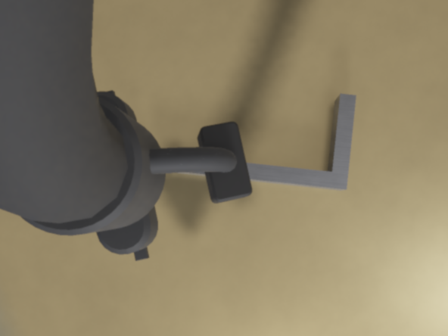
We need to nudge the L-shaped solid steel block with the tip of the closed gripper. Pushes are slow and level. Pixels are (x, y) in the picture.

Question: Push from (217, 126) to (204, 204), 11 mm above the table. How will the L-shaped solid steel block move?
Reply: It slides, and turns counterclockwise by about 25° (seen from above).
